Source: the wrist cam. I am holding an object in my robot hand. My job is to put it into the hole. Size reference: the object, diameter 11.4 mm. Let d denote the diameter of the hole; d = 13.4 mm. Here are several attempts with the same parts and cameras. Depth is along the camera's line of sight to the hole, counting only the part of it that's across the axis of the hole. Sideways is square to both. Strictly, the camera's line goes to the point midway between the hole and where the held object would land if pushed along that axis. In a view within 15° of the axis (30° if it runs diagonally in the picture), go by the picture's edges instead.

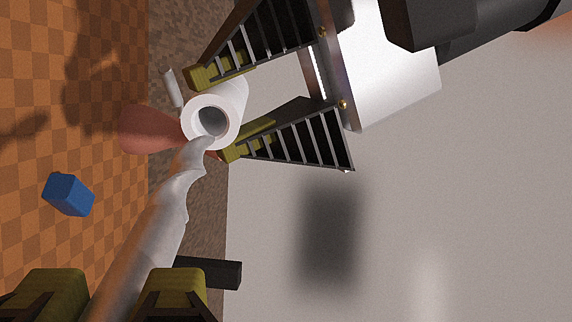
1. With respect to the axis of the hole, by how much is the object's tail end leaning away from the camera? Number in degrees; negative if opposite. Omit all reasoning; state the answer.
0
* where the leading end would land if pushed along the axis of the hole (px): [210, 122]

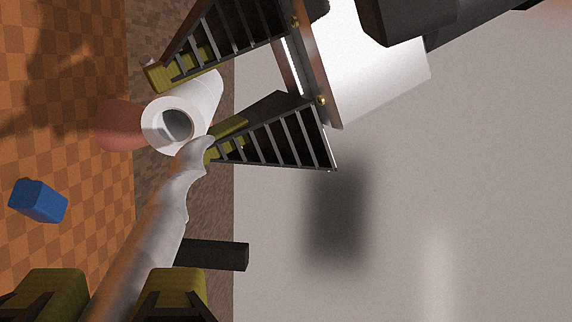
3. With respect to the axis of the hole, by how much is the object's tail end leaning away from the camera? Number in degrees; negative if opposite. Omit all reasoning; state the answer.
-3
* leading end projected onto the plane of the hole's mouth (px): [204, 133]

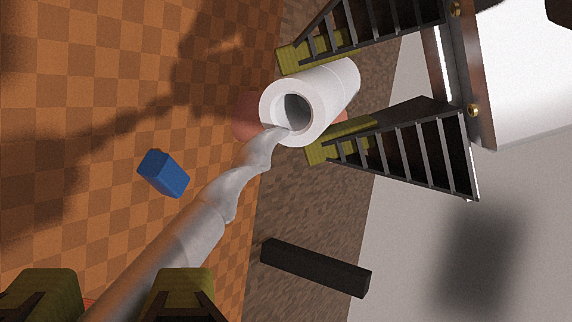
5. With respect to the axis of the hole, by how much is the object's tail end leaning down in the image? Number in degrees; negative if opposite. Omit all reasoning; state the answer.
+4
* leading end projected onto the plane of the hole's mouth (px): [276, 133]

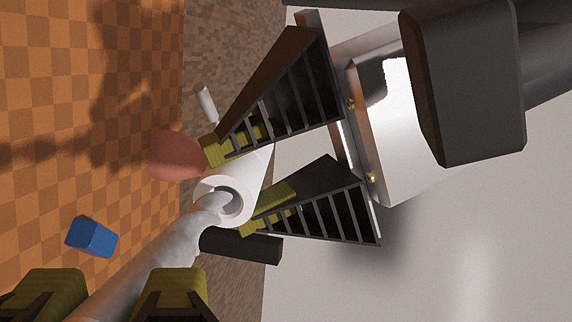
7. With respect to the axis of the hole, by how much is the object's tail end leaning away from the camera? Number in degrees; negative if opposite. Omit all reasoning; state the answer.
-19
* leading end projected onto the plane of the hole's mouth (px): [221, 194]

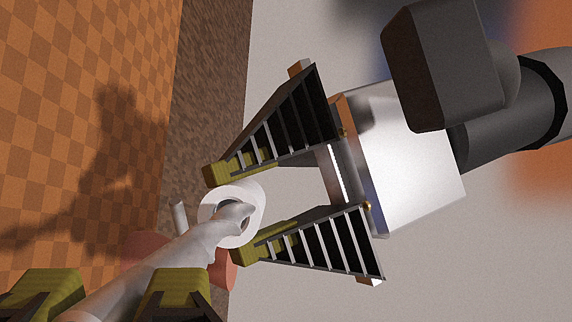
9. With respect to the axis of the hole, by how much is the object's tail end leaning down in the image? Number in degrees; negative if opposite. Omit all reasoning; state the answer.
+4
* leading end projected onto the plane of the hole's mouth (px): [242, 210]

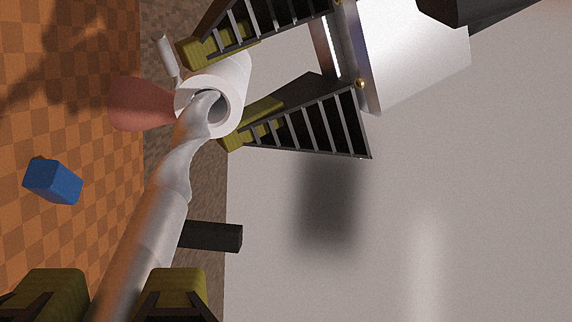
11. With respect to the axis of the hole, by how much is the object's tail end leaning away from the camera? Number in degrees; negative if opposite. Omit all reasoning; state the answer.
+7
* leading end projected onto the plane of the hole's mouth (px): [206, 95]

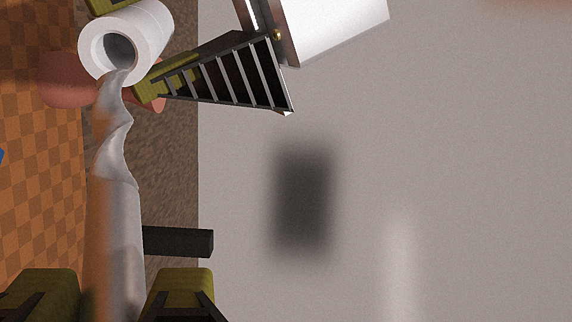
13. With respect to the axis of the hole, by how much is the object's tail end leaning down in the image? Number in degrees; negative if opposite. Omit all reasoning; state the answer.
+13
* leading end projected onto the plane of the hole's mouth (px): [123, 66]
